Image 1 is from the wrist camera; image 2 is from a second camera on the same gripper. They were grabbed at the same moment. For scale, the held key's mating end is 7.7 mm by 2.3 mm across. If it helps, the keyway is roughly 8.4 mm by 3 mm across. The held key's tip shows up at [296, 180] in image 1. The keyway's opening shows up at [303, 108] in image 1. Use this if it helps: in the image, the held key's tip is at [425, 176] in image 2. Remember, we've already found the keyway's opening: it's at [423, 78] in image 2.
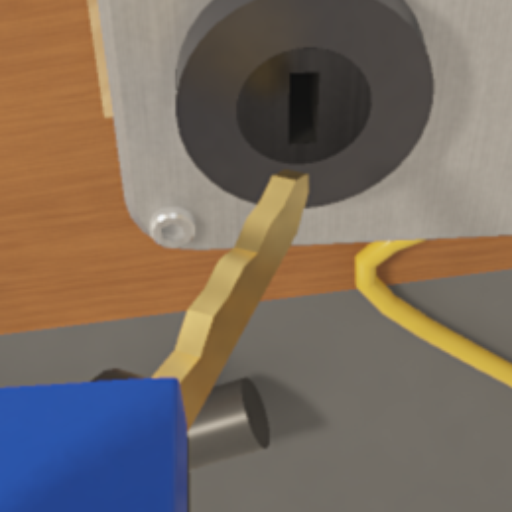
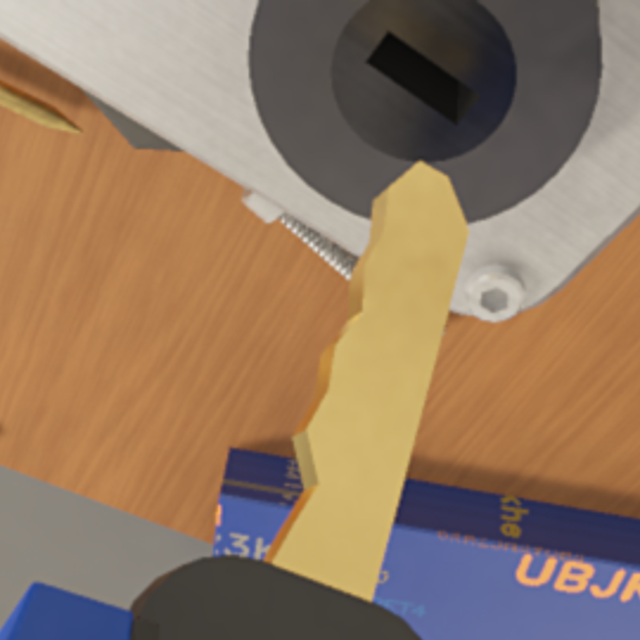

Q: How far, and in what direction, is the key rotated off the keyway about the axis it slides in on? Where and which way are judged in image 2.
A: 2 degrees counterclockwise

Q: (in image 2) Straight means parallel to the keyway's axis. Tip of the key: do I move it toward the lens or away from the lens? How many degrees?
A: Away from the lens, 24°

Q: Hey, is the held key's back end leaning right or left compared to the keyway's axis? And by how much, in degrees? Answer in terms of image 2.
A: 10° left

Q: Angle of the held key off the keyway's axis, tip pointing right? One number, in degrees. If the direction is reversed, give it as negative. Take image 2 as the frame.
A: 10

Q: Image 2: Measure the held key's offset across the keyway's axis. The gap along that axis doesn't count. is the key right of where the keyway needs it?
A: yes
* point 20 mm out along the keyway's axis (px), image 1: [321, 239]
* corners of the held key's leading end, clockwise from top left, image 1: [285, 168], [307, 173], [308, 192], [286, 187]
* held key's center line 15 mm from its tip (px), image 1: [234, 288]
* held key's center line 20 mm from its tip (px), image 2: [352, 435]
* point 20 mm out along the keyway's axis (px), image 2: [408, 242]
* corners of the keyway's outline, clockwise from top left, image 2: [388, 29], [481, 95], [456, 125], [365, 61]
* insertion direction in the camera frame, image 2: [0.07, -0.77, 0.63]
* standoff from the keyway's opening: 9.4 mm
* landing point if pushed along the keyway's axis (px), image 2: [431, 105]
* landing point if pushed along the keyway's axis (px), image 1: [290, 123]
